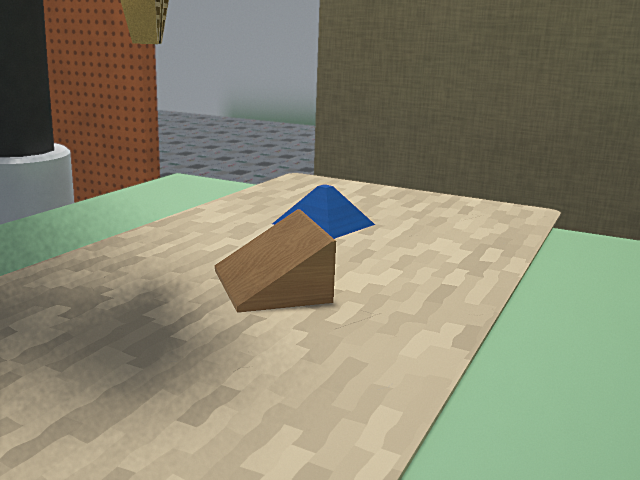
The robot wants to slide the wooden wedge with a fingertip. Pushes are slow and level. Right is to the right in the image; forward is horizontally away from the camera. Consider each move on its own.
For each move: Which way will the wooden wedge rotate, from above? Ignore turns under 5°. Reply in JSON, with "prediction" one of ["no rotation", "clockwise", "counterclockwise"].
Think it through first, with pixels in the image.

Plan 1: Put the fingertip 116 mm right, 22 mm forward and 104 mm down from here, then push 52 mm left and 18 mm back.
Center of mass: (283, 264)
Path: (401, 269) to (294, 278)
Looking along the push, its line passes 25 mm left of the center of mass.
Pushing on the left turns it clockwise.
Answer: {"prediction": "clockwise"}

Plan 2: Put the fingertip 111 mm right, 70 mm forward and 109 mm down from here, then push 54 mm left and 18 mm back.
Center of mass: (283, 264)
Path: (382, 248) to (285, 255)
Looking along the push, its line passes 22 mm right of the center of mass.
Pushing on the right turns it counterclockwise.
Answer: {"prediction": "counterclockwise"}

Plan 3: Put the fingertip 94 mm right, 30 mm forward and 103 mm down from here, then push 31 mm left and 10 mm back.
Center of mass: (283, 264)
Path: (355, 260) to (294, 265)
Looking along the push, its line passes 10 mm left of the center of mass.
Pushing on the left turns it clockwise.
Answer: {"prediction": "clockwise"}

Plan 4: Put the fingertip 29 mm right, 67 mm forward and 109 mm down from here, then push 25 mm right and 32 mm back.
Center of mass: (283, 264)
Path: (237, 243) to (277, 264)
Looking along the push, its line passes 1 mm left of the center of mass.
That leaves almost no lever to turn it.
Answer: {"prediction": "no rotation"}
